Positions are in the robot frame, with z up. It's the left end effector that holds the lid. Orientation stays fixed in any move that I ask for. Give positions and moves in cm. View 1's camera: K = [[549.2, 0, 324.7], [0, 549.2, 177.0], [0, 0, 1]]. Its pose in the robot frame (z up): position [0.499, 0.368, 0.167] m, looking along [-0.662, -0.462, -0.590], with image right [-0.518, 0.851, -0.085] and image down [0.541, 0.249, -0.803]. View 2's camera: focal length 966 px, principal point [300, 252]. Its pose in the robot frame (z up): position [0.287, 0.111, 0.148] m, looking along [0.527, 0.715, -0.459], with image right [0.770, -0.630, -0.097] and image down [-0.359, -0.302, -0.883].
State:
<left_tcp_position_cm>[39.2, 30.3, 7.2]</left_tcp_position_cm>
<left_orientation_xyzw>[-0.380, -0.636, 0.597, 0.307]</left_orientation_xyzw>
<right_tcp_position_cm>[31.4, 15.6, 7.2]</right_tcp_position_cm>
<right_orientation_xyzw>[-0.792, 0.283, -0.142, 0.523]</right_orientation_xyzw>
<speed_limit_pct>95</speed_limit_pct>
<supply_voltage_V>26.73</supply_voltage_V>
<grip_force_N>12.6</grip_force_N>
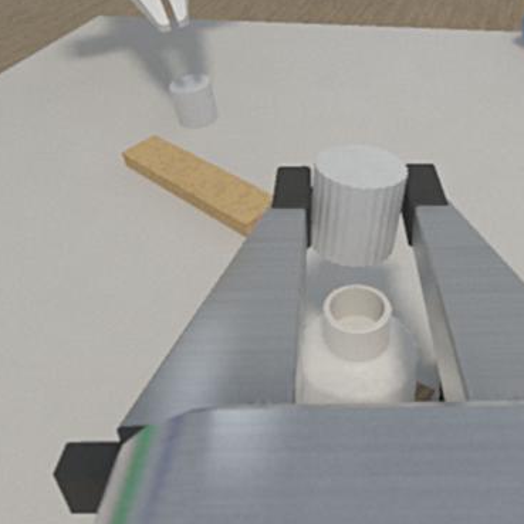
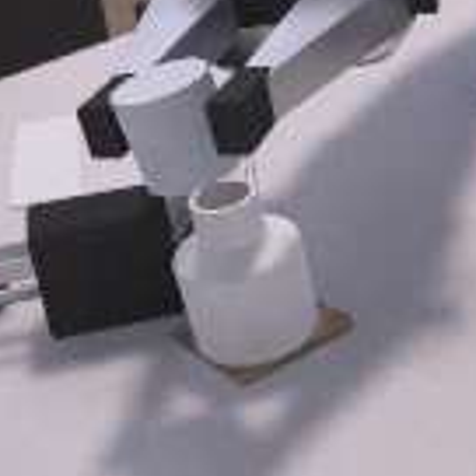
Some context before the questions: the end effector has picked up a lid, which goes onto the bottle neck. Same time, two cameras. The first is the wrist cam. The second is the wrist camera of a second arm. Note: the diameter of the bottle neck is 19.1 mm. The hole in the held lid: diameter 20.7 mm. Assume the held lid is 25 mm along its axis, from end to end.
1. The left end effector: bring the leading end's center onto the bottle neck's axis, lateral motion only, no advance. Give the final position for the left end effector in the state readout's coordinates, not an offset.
[40.2, 31.0, 7.3]

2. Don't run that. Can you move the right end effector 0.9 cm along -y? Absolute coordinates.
[31.4, 14.7, 7.2]
